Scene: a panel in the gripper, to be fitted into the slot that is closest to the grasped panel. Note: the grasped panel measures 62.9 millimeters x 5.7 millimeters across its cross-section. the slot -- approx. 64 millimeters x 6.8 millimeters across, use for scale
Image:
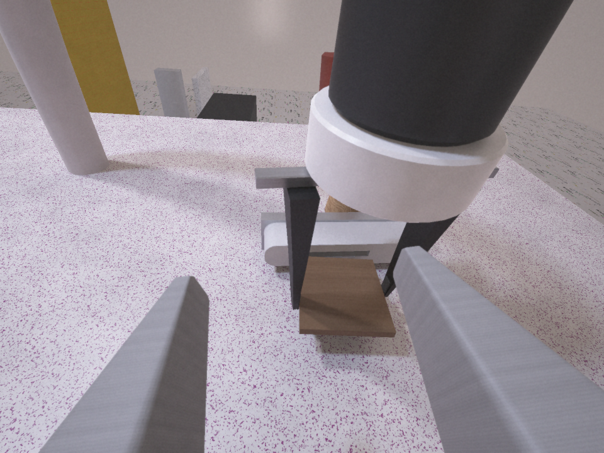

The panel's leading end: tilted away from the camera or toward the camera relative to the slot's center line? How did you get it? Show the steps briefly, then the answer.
If it were straight, the panel would be seen about 49° from end-on
It's seen about 42° from end-on
Its tail end leans 49 - 42 = 7° toward the camera, so its leading end points away from the camera
Answer: Away

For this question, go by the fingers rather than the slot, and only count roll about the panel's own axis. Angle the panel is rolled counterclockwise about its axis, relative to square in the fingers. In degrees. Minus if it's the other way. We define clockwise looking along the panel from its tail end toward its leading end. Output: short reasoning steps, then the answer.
Across its leading end, its midline runs from (299, 258) to (371, 261)
Square in the fingers, that would run from (299, 258) to (372, 261)
So it's rolled about 1° clockwise
Answer: -1

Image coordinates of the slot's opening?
(334, 254)

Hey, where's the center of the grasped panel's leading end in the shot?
(335, 260)

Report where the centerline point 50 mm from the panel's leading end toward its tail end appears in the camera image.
(343, 307)

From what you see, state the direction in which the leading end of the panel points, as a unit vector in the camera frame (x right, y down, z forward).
[-0.01, -0.57, 0.82]

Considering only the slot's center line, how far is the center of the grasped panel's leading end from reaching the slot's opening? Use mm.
7.2 mm

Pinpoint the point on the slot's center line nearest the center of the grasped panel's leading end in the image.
(335, 260)

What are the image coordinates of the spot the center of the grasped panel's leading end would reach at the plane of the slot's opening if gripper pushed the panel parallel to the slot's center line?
(334, 254)

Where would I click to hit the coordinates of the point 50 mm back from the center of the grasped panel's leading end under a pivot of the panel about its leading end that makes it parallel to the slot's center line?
(349, 310)
